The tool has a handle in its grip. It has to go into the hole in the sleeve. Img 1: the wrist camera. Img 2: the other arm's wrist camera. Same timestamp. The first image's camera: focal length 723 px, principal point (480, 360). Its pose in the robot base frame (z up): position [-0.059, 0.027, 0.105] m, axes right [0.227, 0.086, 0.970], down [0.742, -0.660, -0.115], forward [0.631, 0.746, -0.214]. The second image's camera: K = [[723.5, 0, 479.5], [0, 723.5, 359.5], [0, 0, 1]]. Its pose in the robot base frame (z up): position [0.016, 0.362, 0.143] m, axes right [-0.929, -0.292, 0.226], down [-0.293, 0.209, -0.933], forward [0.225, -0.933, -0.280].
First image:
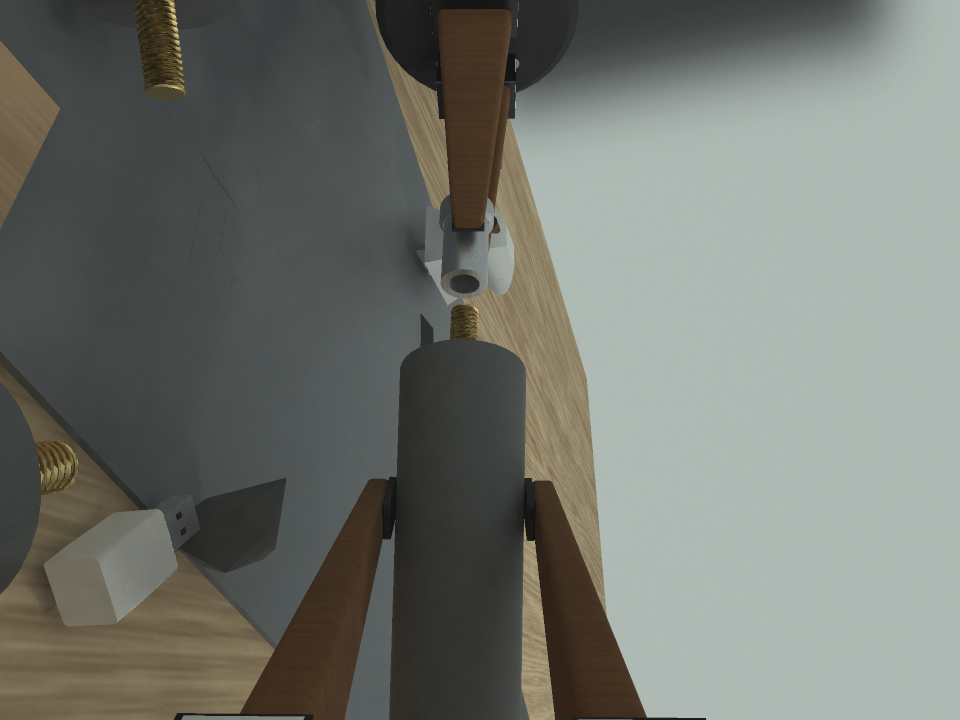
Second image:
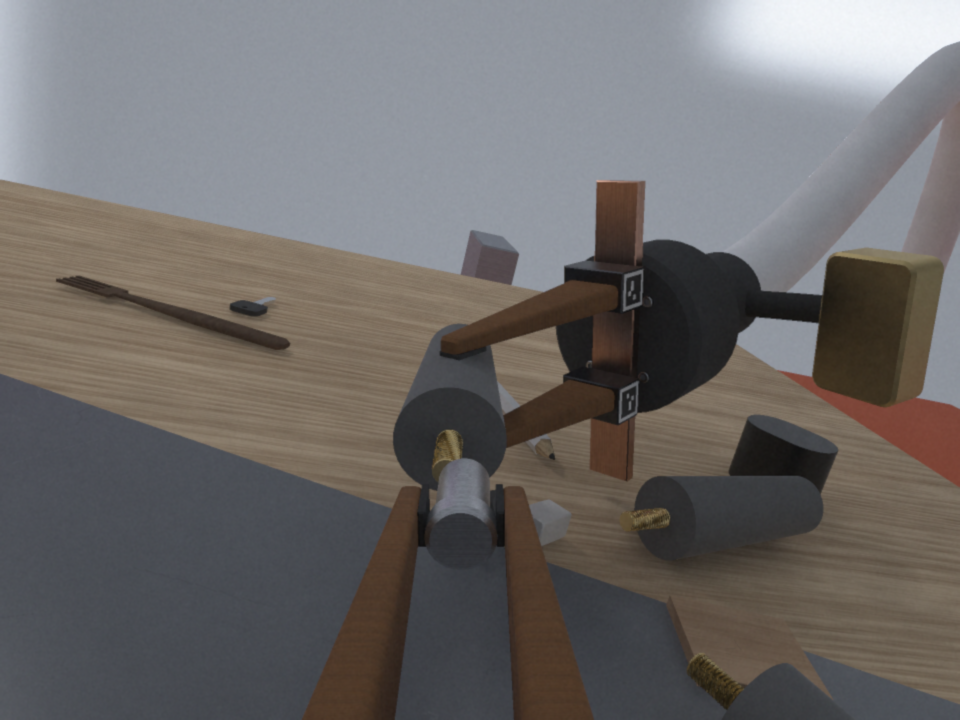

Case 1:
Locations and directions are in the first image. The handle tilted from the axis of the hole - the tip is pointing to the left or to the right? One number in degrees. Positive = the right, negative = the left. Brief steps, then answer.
Tip at (464, 311)
50 mm back along its center line: (460, 475)
If it were straight, that would be at (458, 475)
The difference has a component of 2.0 px to the right
At about 4.05 px/mm, that's 2.0 / 4.05 = 0.5 mm
Its tail end leans asin(0.5 / 50) = 1° that way, so its tip points to the left
Final answer: -1

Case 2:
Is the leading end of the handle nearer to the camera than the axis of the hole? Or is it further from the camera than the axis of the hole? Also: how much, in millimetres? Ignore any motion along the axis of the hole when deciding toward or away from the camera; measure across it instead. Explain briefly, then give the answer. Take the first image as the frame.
The first image: tip at (464, 311), hole at (464, 284)
The second image: tip at (446, 472), hole at (464, 481)
Let g be the gap along the axis, d the offset away from the first image's camera, and s the offset to the right in the first image
s ≈ 0.4 mm
In the first image it looks 7.6 mm out along the axis: 0.79 g + 0.61 d = 7.6
In the second image it looks -5.1 mm across the axis (right is positive): -0.99 d - 0.12 s = -5.1
Solving: g = 5.7 mm, d = 5.1 mm
Final answer: further, 5.1 mm
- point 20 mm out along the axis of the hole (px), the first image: (462, 343)
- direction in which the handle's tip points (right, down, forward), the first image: [0.01, -0.85, 0.53]
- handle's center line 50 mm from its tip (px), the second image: (453, 406)
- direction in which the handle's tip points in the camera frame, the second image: [-0.01, 0.29, -0.96]
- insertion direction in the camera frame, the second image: [-0.01, 0.28, -0.96]
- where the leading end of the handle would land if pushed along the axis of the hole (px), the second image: (444, 481)
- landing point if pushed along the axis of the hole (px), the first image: (465, 295)

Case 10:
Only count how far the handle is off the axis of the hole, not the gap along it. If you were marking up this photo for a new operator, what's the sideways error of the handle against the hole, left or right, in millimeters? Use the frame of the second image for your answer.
Left, 5.1 mm
